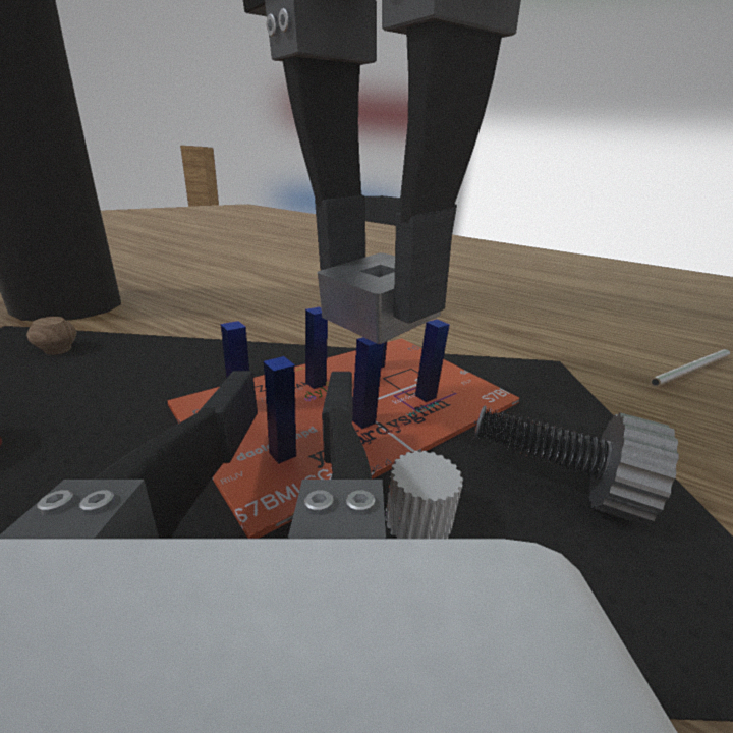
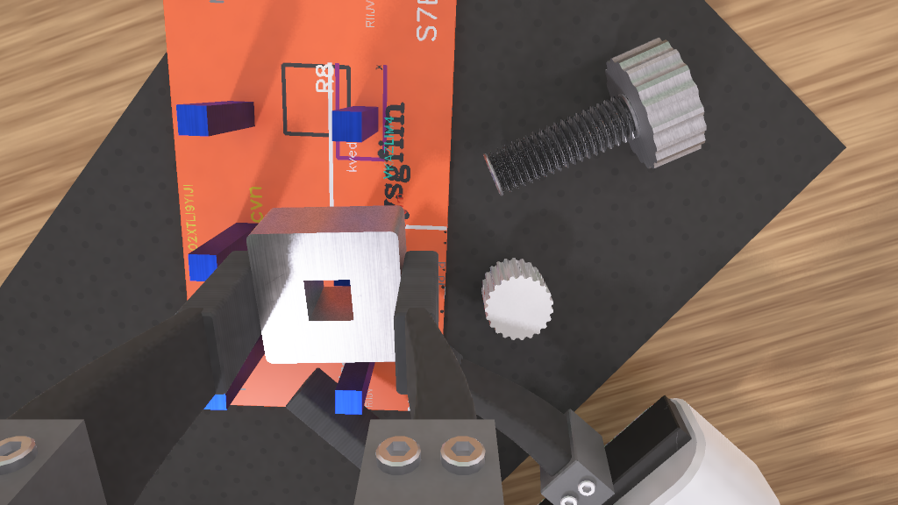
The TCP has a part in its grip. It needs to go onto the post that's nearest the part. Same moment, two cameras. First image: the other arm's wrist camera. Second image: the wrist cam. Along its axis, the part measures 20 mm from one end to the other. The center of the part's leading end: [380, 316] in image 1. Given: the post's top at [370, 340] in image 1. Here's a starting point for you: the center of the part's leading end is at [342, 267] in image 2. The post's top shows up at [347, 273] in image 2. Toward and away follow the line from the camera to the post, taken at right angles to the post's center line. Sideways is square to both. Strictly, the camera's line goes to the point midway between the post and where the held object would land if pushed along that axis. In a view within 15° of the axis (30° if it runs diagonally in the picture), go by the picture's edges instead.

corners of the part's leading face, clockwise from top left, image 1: [320, 317], [382, 293], [442, 315], [379, 345]
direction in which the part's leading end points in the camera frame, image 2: [0.01, -0.40, 0.92]
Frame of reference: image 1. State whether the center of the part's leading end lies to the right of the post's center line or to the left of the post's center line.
right
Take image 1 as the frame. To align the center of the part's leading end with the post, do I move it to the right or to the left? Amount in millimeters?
3.7 mm left
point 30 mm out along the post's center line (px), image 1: [375, 271]
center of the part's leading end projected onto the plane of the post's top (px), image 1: [378, 338]
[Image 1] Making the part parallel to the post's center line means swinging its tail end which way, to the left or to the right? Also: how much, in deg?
6° right
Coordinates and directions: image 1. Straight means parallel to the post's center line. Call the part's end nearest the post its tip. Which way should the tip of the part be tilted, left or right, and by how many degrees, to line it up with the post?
Left, 6 degrees
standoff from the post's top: 10.3 mm
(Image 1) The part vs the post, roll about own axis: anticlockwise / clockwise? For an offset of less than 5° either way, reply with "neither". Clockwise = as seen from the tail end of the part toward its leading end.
neither
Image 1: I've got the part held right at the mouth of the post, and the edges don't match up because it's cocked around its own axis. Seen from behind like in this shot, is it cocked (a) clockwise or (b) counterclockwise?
b
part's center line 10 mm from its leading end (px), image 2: [336, 283]
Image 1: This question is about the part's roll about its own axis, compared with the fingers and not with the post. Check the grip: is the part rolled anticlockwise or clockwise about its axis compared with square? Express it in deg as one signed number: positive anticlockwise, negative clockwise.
1
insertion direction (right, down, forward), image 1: [-0.07, 0.88, 0.47]
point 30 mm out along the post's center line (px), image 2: [329, 308]
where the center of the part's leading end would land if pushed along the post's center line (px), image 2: [348, 258]
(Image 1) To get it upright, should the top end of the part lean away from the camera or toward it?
away
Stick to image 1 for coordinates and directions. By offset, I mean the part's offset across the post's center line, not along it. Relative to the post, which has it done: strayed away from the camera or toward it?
away
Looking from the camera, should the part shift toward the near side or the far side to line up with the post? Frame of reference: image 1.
Near side
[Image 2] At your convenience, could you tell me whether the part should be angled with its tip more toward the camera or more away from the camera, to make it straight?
Away
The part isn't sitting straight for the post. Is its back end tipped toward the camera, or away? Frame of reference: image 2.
Away
